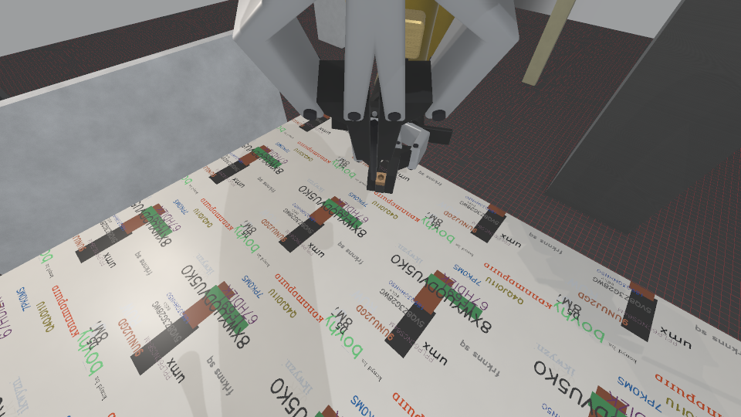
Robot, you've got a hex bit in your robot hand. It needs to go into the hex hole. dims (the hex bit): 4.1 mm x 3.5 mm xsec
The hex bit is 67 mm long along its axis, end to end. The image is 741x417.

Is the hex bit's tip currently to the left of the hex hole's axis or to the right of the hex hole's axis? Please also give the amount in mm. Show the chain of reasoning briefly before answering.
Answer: Leading end at x=373, y=178, hex hole at x=380, y=177
Gap along the axis ≈ 4.9 mm
Pushed straight in, it lands at x=373, y=180
Its miss has a component of 7.0 px left
Scale that way ≈ 1.46 px/mm
Offset = 7.0 / 1.46 = 4.8 mm
=> 4.8 mm left
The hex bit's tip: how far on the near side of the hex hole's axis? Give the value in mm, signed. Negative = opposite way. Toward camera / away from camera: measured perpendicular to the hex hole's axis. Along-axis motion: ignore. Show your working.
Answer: Leading end at x=373, y=178, hex hole at x=380, y=177
Gap along the axis ≈ 4.9 mm
Pushed straight in, it lands at x=373, y=180
Its miss has a component of 3.9 px to the near side
Scale that way ≈ 1.38 px/mm
Offset = 3.9 / 1.38 = 2.8 mm
=> 2.8
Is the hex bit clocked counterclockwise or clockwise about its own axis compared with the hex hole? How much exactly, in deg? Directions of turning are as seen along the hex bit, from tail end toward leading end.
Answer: Hard to tell from this view: somewhere between 15° clockwise and 27° counterclockwise. A closer look or another angle would help.
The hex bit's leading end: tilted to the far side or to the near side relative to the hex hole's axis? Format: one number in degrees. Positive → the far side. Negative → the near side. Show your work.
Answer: Leading end at x=373, y=178
50 mm back along its center line: x=374, y=141
If it were straight, that would be at x=374, y=141
The difference has a component of 0.0 px to the near side
At about 1.84 px/mm, that's 0.0 / 1.84 = 0.0 mm
Its tail end leans asin(0.0 / 50) = 0° that way
=> 0
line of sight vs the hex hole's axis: 21°
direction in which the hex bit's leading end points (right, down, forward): [0.01, 0.25, 0.97]
